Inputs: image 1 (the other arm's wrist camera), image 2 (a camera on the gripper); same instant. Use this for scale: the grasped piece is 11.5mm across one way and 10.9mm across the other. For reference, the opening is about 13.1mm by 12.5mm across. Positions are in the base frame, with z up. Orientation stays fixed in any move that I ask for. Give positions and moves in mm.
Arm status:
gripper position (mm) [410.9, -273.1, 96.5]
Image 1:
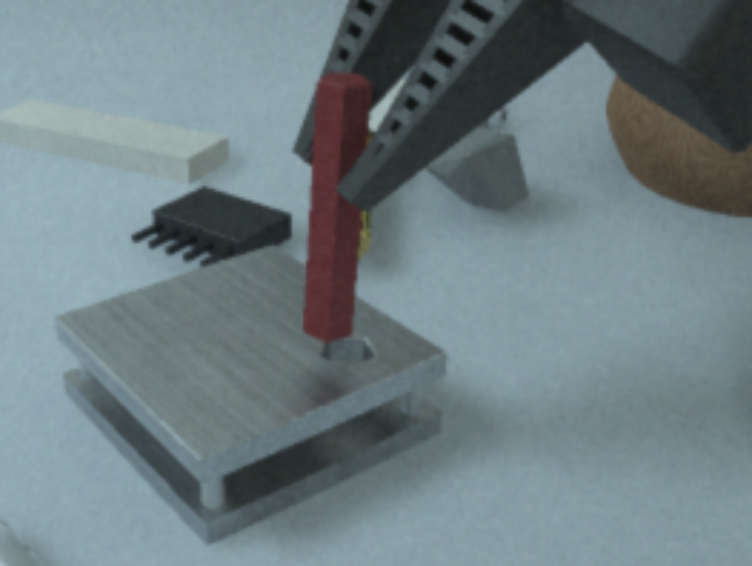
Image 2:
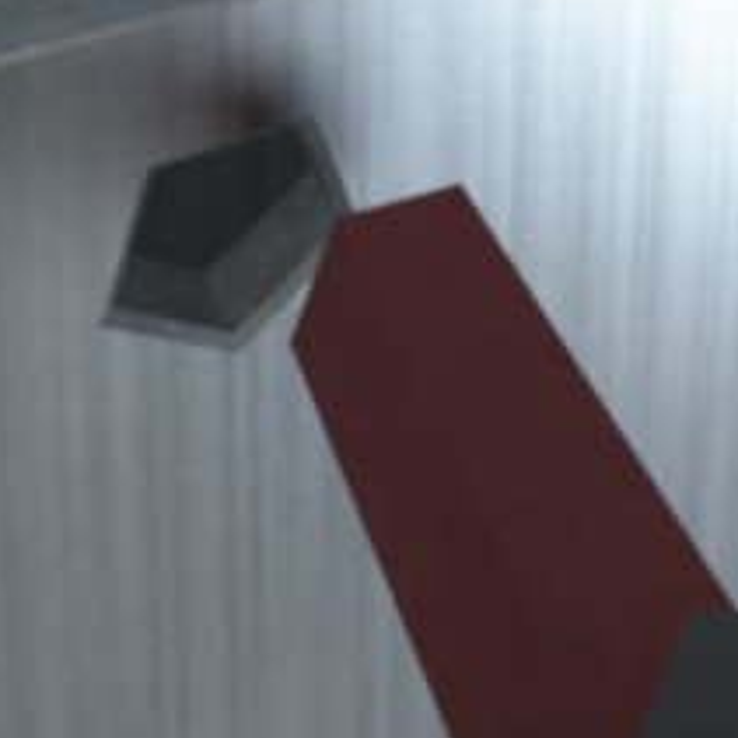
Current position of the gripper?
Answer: [410.9, -273.1, 96.5]
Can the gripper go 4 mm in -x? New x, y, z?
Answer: [406.9, -273.1, 96.5]
